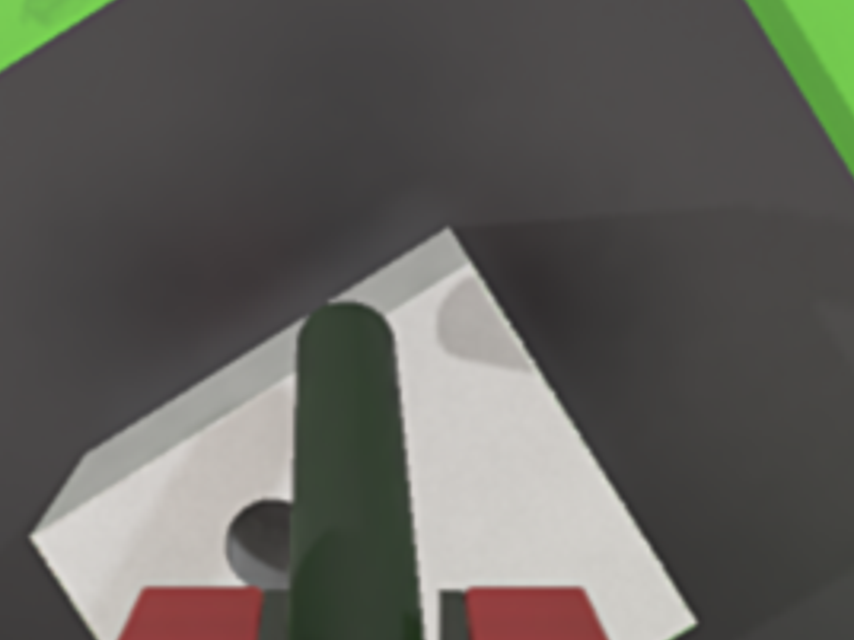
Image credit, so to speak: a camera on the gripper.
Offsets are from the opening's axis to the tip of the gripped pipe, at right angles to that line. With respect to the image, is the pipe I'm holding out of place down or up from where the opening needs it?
up
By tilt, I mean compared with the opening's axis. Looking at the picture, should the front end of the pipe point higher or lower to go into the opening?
lower
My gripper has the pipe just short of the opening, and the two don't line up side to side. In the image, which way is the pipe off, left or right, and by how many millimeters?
Right, 6 mm
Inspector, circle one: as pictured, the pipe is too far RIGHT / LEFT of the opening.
Right
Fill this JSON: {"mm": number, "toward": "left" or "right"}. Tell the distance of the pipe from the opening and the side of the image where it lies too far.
{"mm": 6, "toward": "right"}
